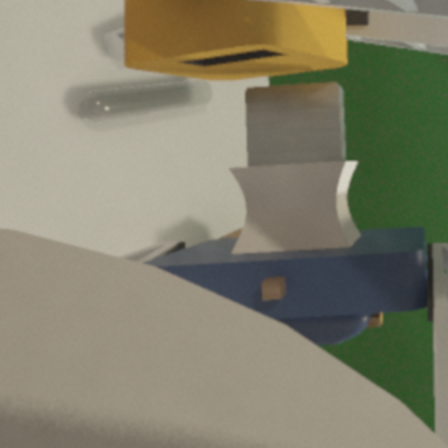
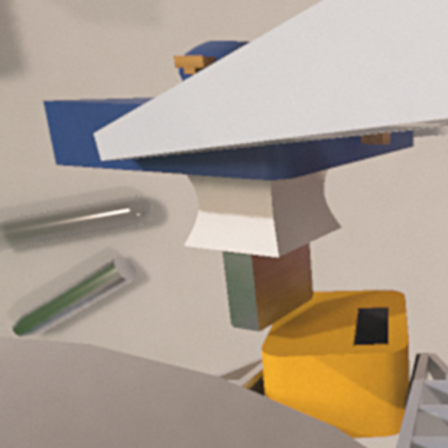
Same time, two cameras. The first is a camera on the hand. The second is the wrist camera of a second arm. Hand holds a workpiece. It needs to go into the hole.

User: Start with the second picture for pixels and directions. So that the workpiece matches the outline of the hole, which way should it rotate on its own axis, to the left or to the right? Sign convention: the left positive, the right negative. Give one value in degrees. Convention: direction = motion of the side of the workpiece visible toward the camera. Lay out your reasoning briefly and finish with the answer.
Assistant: Across its leading end, its midline runs from (262, 310) to (287, 314)
Matched to the hole, that would run from (260, 312) to (290, 311)
So it's rolled about 25° to the left
So: -25
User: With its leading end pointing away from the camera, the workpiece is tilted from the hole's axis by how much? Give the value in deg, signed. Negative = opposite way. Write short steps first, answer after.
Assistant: Leading end at (275, 312)
30 mm back along its center line: (263, 182)
If it were straight, that would be at (264, 182)
The difference has a component of 0.1 px nearer to the camera
At about 0.83 px/mm, that's 0.1 / 0.83 = 0.1 mm
Its back end leans asin(0.1 / 30) = 0° that way
So: 0
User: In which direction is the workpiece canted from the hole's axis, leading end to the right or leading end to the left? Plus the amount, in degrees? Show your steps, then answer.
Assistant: Leading end at (275, 312)
30 mm back along its center line: (263, 182)
If it were straight, that would be at (264, 182)
The difference has a component of 0.9 px to the left
At about 4.89 px/mm, that's 0.9 / 4.89 = 0.2 mm
Its back end leans asin(0.2 / 30) = 0° that way
So: 0 deg
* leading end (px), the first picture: (294, 86)
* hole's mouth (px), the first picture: (232, 58)
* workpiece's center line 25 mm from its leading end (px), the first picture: (299, 194)
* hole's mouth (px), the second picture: (372, 324)
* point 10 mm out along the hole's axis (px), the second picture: (371, 284)
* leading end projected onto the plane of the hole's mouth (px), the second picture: (276, 326)
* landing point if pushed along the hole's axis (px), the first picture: (294, 71)
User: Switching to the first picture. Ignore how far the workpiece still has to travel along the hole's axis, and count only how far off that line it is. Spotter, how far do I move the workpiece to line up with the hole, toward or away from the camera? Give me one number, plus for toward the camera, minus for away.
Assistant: +17.9 mm
